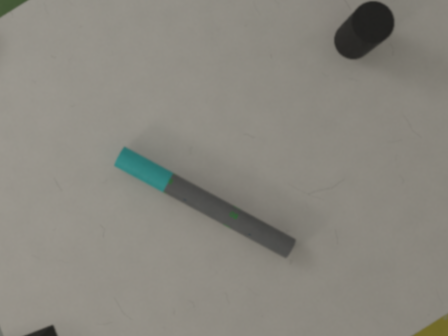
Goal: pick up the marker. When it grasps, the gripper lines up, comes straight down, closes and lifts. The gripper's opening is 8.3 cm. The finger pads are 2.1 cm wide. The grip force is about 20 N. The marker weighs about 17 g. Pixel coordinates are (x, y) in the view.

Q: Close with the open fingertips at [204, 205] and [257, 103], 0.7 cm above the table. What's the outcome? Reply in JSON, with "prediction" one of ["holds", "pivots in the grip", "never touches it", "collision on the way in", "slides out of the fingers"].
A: {"prediction": "collision on the way in"}
